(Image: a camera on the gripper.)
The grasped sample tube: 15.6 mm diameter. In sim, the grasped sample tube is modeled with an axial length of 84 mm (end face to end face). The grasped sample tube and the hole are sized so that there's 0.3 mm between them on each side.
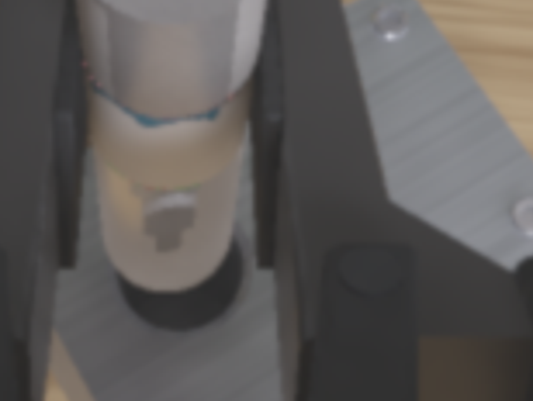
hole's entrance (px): [180, 264]
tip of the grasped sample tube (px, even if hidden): [167, 228]
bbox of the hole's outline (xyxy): [116, 203, 243, 328]
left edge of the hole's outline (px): [115, 267]
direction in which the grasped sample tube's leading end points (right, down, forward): [-0.06, 0.47, 0.88]
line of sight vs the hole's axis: 17°
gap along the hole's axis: 10.3 mm
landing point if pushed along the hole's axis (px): [167, 254]
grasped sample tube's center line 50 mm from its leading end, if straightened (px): [162, 60]

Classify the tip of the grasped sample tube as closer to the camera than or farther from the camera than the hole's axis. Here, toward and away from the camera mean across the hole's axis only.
farther

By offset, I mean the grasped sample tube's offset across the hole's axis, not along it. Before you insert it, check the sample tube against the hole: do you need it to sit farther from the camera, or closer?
Closer

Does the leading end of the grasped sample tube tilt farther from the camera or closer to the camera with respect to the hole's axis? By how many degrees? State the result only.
farther, 3°

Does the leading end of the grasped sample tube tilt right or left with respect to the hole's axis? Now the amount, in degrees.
left, 1°

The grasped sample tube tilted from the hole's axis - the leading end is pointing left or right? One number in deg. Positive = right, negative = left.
-1
